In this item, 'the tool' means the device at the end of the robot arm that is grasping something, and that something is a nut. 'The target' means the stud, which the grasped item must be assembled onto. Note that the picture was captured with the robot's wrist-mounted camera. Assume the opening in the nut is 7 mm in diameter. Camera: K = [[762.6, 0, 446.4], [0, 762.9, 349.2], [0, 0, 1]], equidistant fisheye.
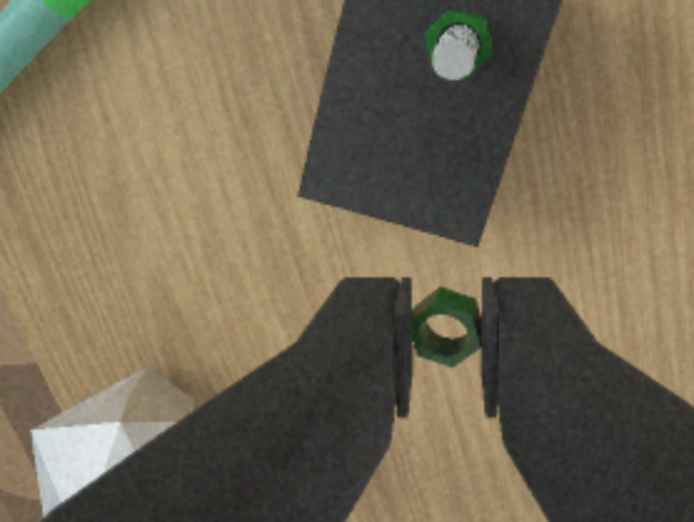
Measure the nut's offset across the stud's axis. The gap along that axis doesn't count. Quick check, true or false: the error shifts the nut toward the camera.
False
